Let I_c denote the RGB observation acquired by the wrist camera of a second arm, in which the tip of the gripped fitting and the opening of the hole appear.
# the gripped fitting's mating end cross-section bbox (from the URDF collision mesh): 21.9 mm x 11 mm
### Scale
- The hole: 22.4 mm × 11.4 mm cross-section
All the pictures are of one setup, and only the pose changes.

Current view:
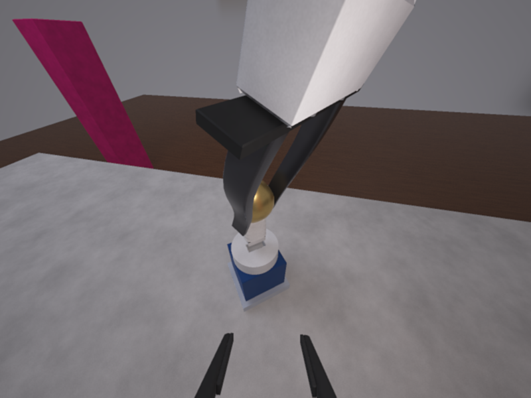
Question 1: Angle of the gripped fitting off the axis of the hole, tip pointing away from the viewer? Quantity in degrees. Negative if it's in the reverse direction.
0

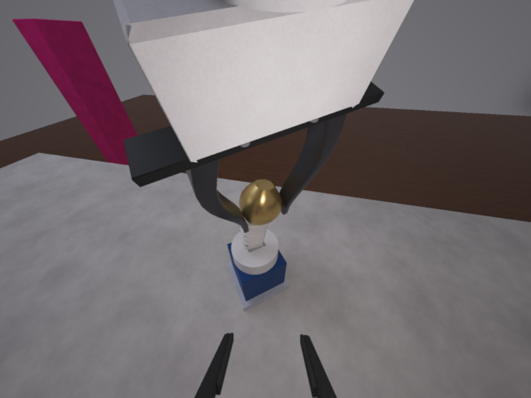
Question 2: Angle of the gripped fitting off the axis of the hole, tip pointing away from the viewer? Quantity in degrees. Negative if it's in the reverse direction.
-3
